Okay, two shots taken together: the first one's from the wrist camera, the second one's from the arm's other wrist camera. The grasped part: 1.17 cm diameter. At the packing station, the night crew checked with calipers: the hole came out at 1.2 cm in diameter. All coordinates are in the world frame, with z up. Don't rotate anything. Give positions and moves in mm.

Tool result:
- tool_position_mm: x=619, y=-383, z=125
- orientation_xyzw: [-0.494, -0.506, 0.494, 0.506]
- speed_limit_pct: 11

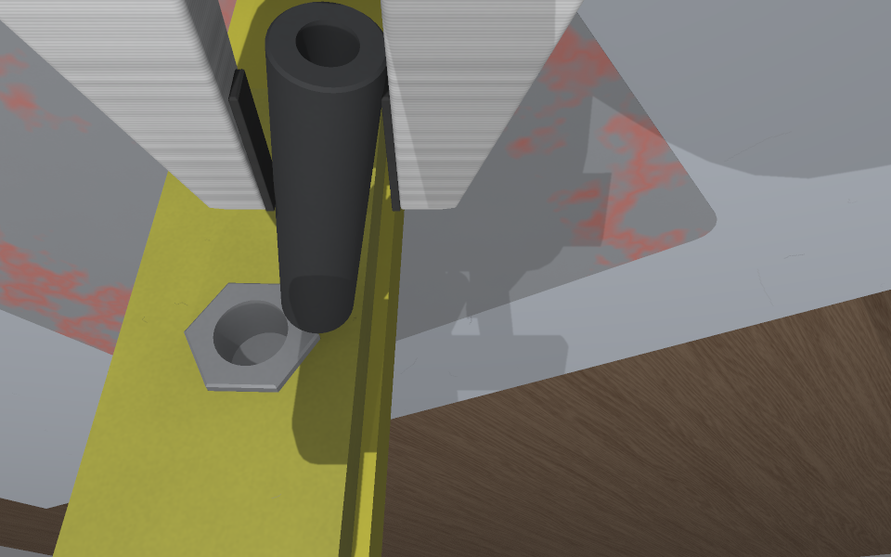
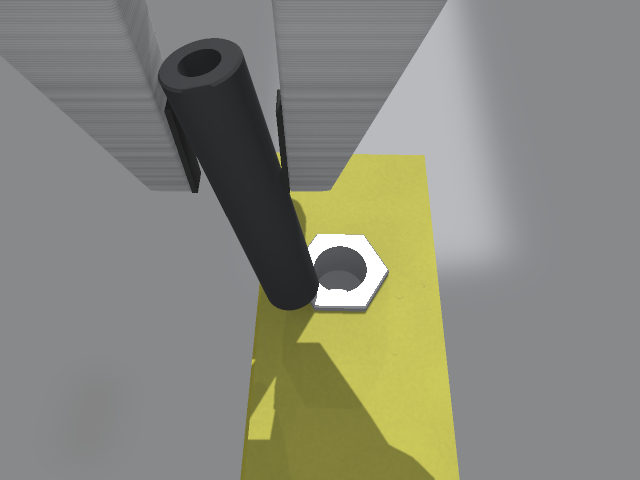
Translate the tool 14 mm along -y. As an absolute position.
x=619, y=-397, z=125
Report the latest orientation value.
[-0.494, -0.506, 0.494, 0.506]
